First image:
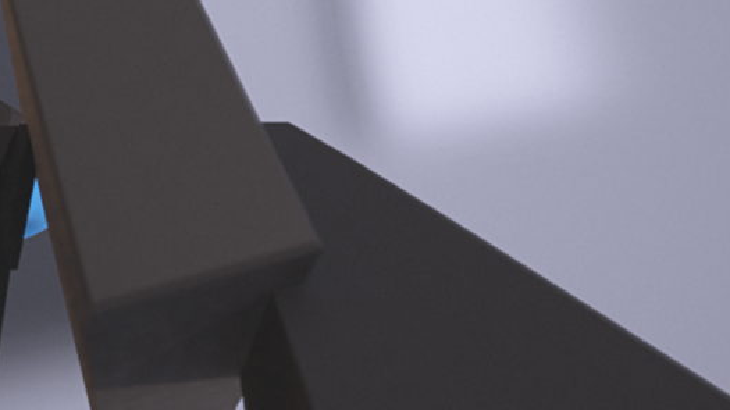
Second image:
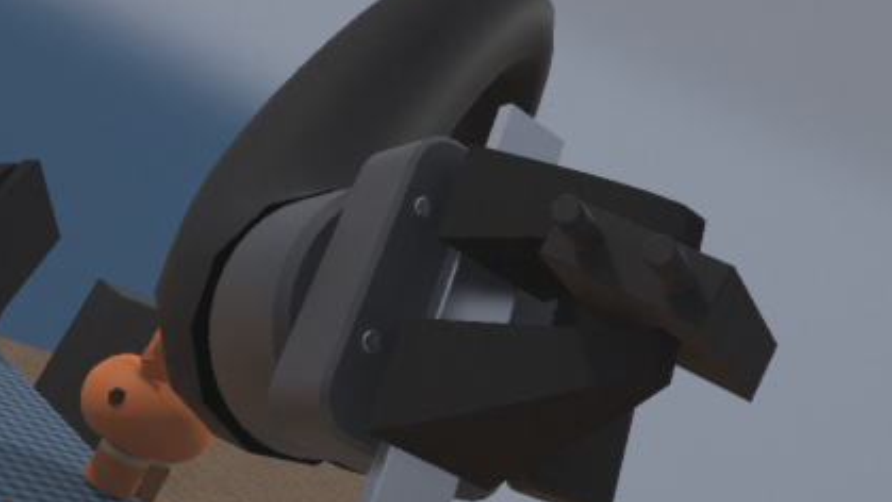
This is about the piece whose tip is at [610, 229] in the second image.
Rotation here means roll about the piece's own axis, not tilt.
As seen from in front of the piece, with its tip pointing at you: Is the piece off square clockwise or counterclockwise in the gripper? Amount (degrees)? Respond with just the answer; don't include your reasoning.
Clockwise, 16°

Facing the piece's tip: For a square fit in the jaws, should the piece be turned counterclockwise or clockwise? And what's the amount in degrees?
Counterclockwise, 16°
